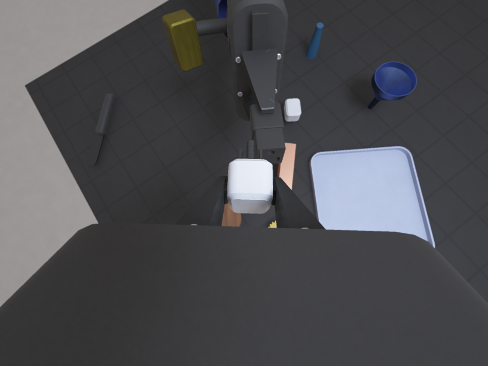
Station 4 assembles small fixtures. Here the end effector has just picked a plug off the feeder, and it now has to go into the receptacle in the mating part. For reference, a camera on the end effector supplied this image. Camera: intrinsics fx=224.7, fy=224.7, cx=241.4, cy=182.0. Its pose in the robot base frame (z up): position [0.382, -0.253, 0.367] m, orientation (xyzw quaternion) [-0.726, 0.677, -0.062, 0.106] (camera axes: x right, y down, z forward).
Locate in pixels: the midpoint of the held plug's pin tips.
(251, 146)

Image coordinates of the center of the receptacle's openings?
(270, 156)

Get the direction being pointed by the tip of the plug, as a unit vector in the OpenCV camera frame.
[0.04, -0.92, 0.38]

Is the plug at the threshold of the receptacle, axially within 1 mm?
No

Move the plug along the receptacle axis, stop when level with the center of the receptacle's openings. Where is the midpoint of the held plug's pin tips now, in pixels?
(250, 139)

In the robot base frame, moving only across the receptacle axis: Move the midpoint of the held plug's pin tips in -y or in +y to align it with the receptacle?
-y

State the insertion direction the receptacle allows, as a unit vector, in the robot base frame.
[0.98, 0.15, -0.16]

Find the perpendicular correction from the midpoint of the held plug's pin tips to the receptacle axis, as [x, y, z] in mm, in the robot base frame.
[-1.7, -14.0, -24.3]

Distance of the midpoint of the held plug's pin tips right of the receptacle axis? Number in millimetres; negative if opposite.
-11.7

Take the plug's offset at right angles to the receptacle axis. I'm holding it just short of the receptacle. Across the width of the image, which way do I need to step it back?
To the right.

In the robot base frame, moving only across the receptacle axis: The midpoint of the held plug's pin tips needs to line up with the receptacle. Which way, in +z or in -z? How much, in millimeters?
24.3 mm -z

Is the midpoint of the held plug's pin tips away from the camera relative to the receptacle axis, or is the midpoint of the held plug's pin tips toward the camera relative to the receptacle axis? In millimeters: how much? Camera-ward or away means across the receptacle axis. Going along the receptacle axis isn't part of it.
25.5 mm toward

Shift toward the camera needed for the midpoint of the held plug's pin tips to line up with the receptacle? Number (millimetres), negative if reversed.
-25.5

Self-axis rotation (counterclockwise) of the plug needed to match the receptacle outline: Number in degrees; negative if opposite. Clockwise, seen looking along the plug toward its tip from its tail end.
0

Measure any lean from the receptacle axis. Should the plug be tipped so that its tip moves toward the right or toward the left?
Its tip should move toward the left.
